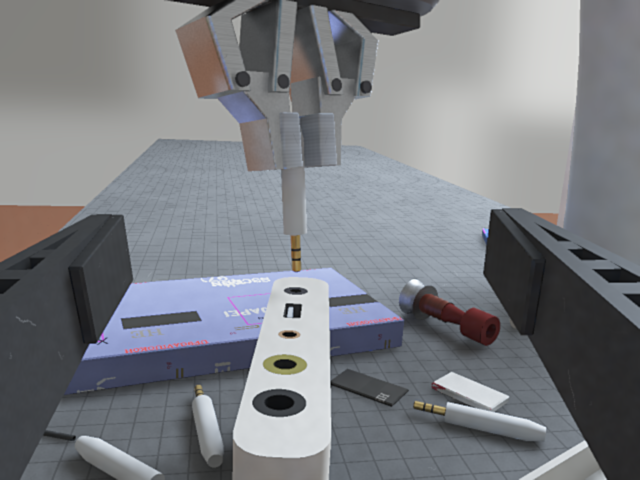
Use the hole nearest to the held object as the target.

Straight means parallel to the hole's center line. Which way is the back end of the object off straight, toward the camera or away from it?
Away from the camera, by 3°.

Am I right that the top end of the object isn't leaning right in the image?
Yes

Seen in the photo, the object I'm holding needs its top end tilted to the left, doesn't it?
No

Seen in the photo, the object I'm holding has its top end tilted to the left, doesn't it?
Yes
